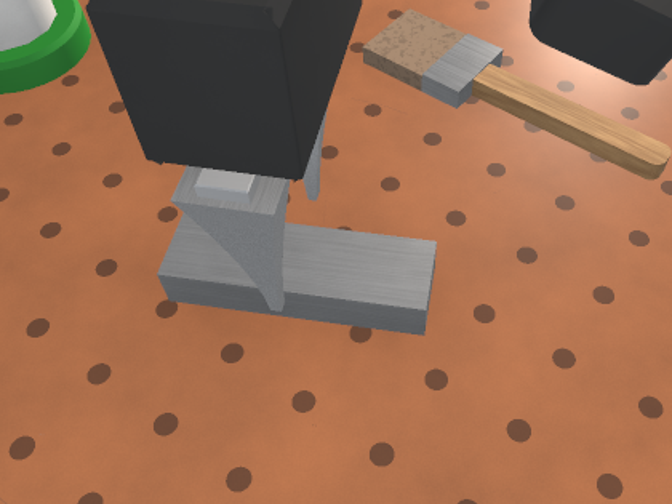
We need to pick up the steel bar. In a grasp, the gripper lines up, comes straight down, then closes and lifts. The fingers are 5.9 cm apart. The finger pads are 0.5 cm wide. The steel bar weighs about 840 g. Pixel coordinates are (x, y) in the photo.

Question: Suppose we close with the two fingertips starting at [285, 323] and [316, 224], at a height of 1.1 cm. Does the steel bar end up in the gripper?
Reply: Yes
